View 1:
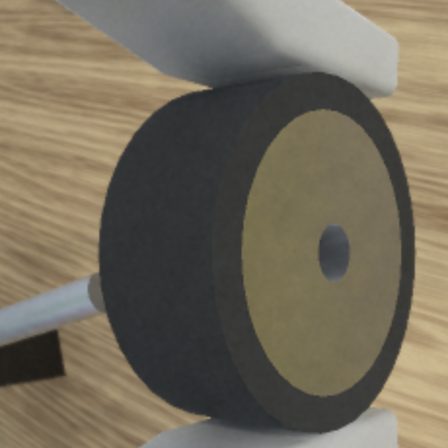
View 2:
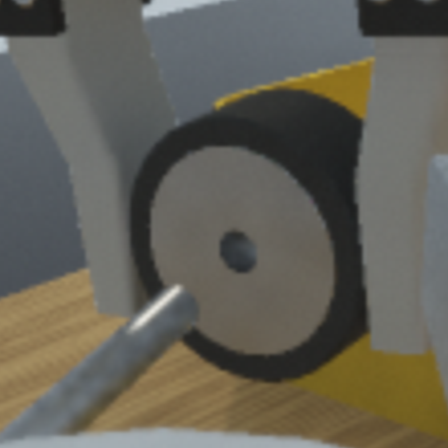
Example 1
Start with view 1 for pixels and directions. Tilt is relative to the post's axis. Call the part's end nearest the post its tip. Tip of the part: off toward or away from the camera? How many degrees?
Away, 4°
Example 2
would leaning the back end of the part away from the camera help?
yes
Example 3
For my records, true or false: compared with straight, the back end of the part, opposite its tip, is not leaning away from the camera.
True
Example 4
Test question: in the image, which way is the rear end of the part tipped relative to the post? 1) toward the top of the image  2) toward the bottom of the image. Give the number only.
2
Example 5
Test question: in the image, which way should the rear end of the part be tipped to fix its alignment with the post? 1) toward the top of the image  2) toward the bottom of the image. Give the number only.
1
